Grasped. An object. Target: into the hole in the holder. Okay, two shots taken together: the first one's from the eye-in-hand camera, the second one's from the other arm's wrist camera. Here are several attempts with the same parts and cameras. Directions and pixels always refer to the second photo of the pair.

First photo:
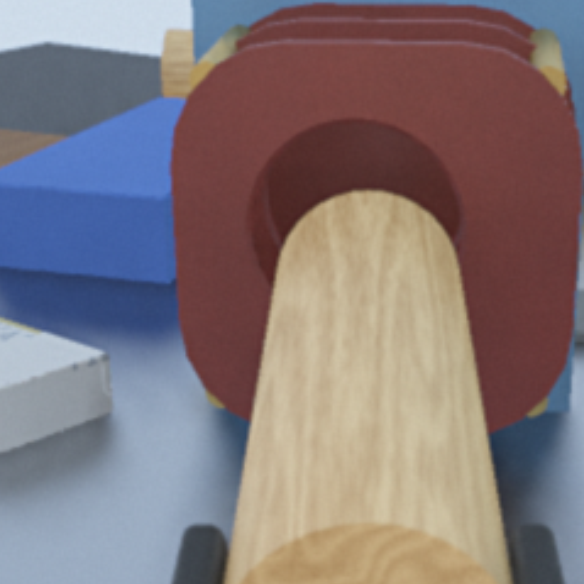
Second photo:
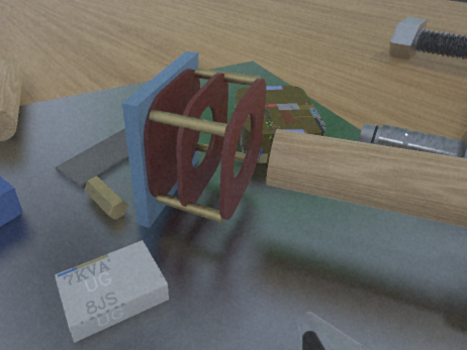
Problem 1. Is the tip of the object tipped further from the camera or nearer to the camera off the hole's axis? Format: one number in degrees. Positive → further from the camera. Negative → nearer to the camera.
-4
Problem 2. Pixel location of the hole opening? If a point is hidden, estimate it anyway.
[245, 147]

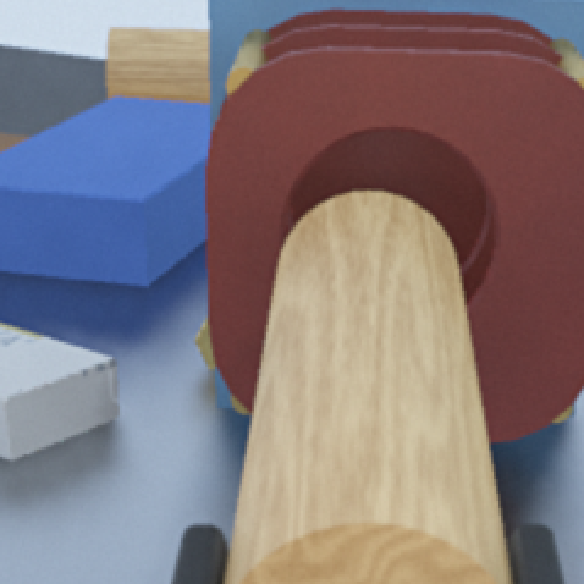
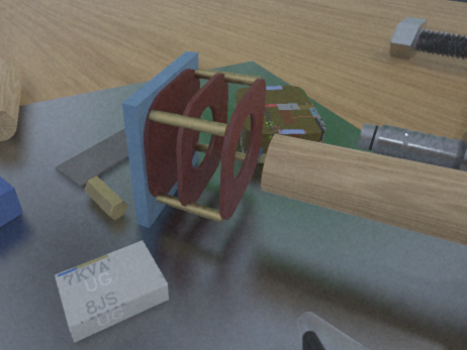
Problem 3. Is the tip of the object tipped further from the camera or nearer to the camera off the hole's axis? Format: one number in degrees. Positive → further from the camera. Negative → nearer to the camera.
0
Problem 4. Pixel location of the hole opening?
[245, 147]

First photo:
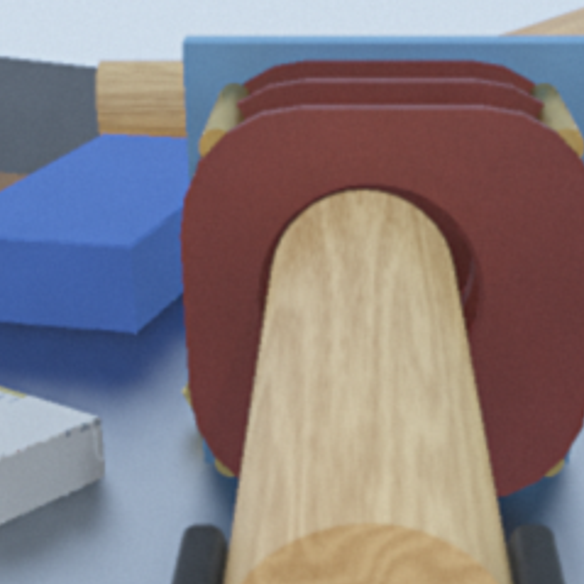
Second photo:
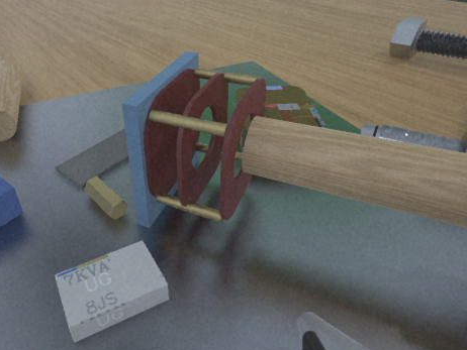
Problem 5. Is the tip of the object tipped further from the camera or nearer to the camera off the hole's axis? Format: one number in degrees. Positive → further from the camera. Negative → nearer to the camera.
0
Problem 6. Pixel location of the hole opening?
[245, 147]

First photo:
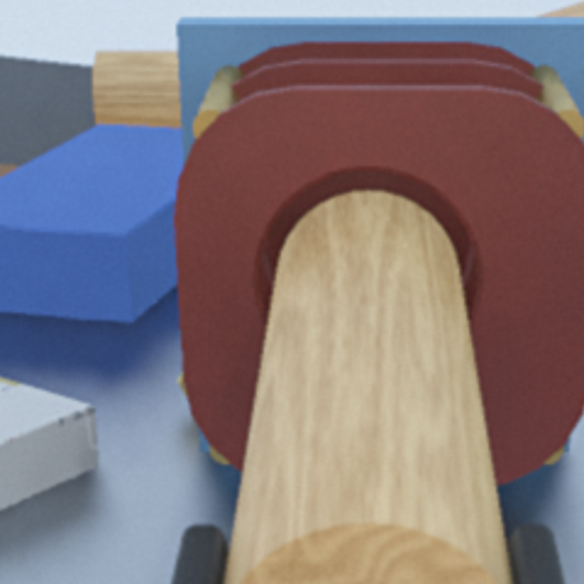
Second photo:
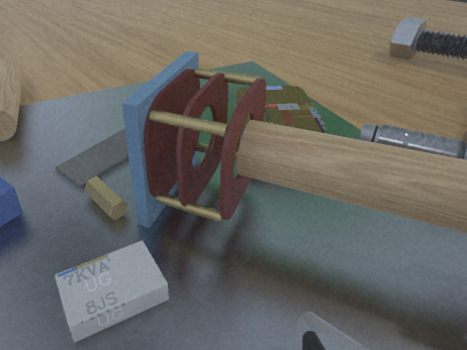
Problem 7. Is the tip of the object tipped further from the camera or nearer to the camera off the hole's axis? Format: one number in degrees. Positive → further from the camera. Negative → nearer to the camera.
0
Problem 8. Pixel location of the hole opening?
[245, 147]
